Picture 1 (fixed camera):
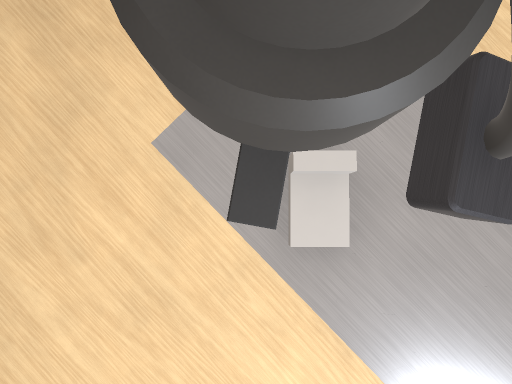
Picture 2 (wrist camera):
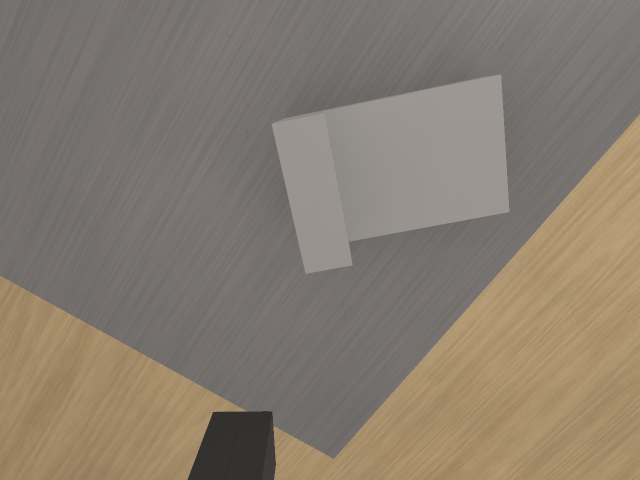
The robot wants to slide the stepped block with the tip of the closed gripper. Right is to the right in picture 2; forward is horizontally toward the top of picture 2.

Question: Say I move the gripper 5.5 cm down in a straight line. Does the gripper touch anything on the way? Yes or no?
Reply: No
